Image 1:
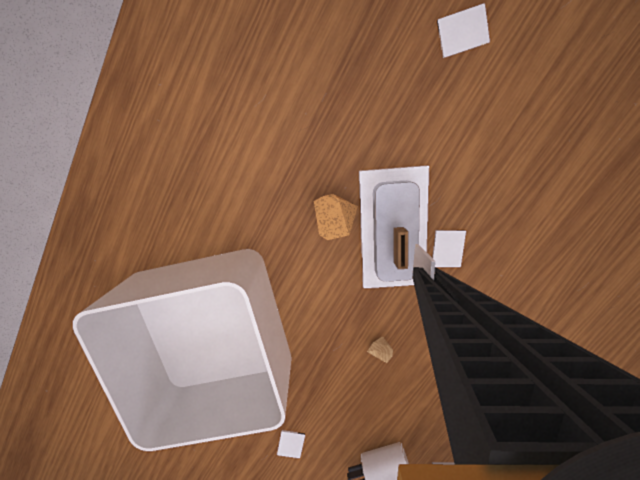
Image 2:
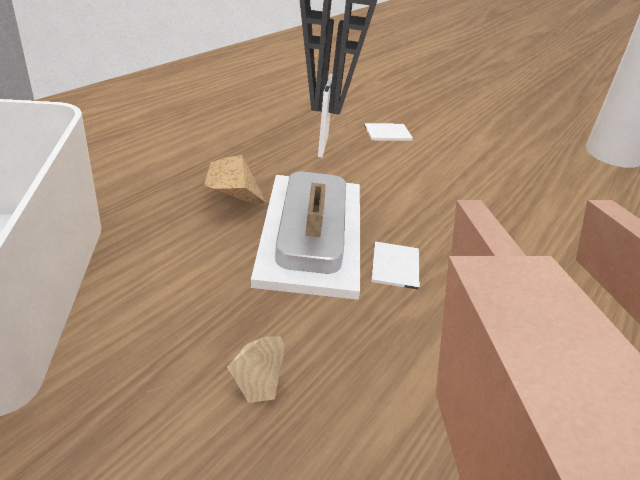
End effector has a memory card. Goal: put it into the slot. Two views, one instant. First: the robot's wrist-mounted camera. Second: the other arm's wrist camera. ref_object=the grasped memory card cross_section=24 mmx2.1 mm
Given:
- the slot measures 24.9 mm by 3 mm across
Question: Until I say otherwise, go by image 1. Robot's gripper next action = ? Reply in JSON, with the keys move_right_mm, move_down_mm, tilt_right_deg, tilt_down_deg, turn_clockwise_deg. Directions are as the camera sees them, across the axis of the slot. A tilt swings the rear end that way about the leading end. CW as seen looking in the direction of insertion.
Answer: {"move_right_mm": 0.1, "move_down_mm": 2.8, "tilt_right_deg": 1, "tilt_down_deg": 1, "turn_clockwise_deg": -4}
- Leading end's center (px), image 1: [415, 261]
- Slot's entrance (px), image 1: [403, 251]
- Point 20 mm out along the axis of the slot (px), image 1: [411, 260]
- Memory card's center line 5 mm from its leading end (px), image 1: [417, 264]
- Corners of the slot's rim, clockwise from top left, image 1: [401, 235], [405, 234], [405, 266], [401, 266]
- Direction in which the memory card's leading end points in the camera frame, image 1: [0.02, -0.28, 0.96]
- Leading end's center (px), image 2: [323, 146]
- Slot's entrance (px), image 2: [317, 197]
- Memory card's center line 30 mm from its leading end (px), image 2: [328, 86]
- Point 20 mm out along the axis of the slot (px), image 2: [321, 163]
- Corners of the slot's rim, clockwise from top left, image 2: [315, 184], [321, 185], [318, 211], [312, 211]
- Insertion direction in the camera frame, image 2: [-0.10, 0.80, 0.59]
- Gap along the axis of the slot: 28.3 mm
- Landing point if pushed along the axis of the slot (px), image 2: [317, 195]
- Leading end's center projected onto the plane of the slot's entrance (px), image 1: [403, 247]
